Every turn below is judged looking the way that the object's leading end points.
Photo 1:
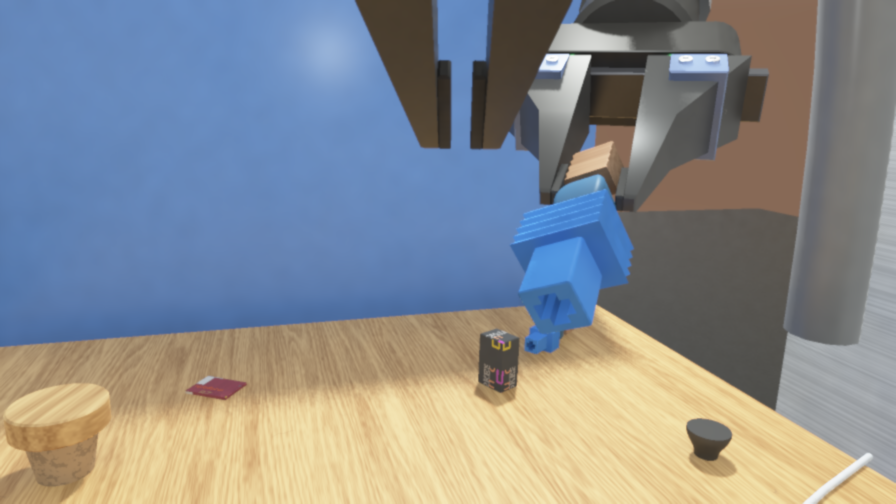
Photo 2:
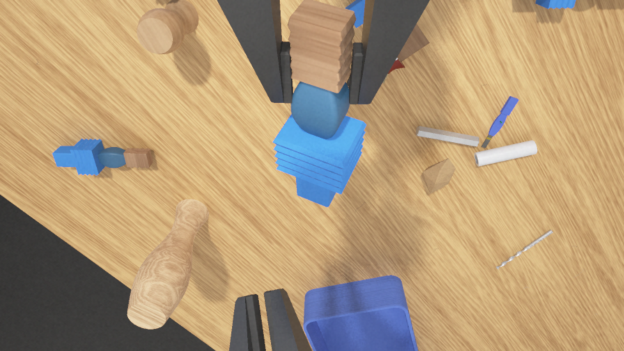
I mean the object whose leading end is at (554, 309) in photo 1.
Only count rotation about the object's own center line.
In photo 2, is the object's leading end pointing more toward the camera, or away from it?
away
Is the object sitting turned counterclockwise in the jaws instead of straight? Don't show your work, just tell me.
no
